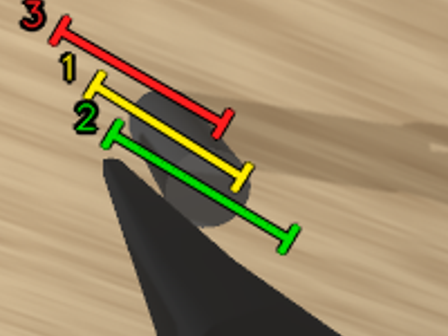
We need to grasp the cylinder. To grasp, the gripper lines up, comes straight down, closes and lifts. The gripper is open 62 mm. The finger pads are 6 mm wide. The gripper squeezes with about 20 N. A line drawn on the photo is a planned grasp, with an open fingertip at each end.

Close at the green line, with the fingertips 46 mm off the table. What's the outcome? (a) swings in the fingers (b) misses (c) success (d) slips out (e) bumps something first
c
